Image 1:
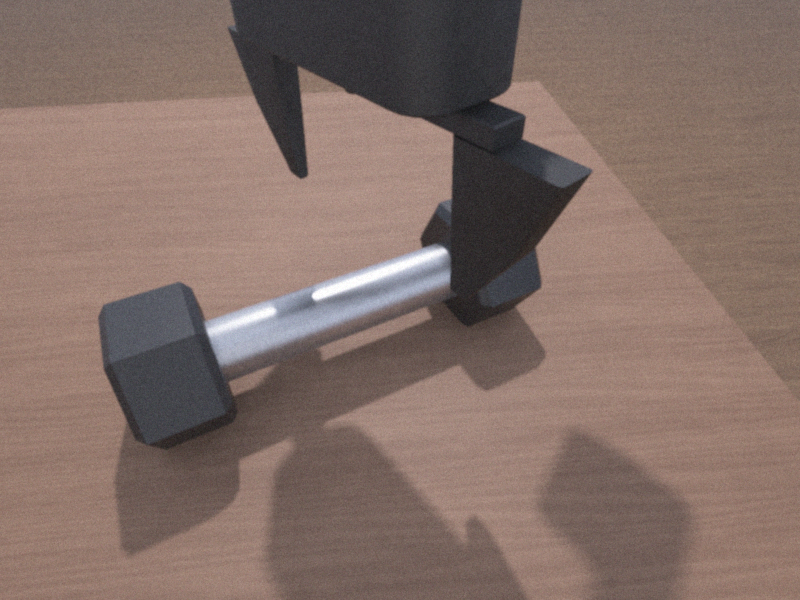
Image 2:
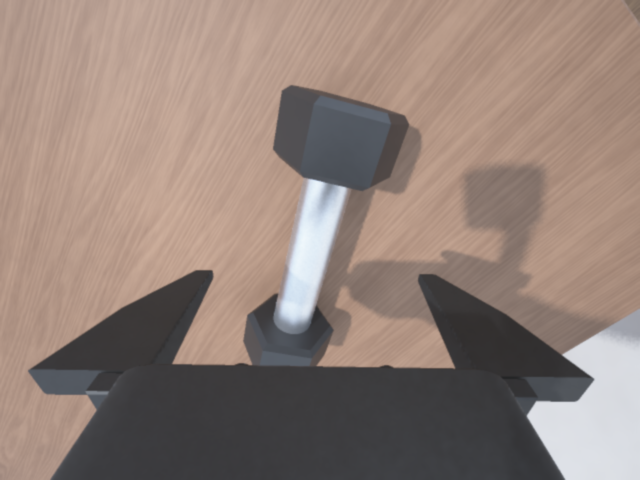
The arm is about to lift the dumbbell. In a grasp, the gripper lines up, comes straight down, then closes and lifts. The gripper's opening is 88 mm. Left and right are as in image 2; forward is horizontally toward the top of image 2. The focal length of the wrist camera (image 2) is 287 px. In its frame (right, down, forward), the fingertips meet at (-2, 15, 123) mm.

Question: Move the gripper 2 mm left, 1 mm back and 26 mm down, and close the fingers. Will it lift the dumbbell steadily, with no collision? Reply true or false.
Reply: false

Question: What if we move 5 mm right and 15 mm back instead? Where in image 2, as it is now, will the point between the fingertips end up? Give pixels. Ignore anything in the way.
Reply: (326, 302)
